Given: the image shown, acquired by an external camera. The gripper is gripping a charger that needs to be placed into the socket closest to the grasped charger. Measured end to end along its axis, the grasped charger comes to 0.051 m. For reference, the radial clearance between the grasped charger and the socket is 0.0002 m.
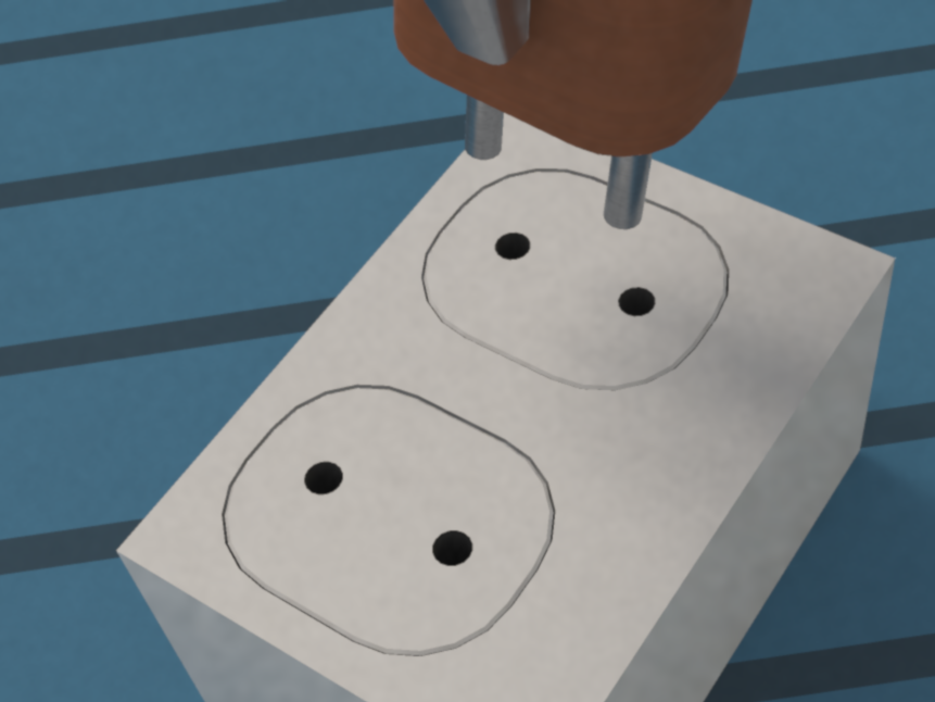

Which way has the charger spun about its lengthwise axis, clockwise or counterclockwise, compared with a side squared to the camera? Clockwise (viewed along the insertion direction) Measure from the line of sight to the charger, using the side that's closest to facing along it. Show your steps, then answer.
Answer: Across its tip, its midline runs from (468, 143) to (637, 226)
Square to the camera, that would run from (451, 174) to (651, 193)
So it's rolled about 28° clockwise
Answer: clockwise
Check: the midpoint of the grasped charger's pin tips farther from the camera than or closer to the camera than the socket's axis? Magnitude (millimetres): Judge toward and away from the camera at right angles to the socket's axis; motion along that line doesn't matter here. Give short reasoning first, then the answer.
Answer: Tip at (551, 184), socket at (573, 273)
Gap along the axis ≈ 24.1 mm
Pushed straight in, it lands at (562, 313)
Its miss has a component of 38.7 px closer to the camera
Scale that way ≈ 6.07 px/mm
Offset = 38.7 / 6.07 = 6.4 mm
Answer: closer, 6.4 mm
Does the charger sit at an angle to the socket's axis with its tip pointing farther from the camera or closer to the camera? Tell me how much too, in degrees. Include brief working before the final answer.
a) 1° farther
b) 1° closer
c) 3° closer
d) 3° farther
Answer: Tip at (551, 184)
20 mm back along its center line: (565, 45)
If it were straight, that would be at (539, 53)
The difference has a component of 7.2 px farther from the camera
At about 6.61 px/mm, that's 7.2 / 6.61 = 1.1 mm
Its top leans asin(1.1 / 20) = 3° that way, so its tip points closer to the camera
Answer: c
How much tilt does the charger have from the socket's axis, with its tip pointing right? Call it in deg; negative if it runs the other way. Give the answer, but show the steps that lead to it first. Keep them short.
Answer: Tip at (551, 184)
20 mm back along its center line: (565, 45)
If it were straight, that would be at (539, 53)
The difference has a component of 26.2 px right
At about 9.55 px/mm, that's 26.2 / 9.55 = 2.7 mm
Its top leans asin(2.7 / 20) = 8° that way, so its tip points left
Answer: -8
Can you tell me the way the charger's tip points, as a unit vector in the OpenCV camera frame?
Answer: [-0.05, 0.61, 0.79]
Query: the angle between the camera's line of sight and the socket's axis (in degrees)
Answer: 40°
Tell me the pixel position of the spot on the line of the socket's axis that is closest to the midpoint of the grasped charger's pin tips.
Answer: (563, 142)
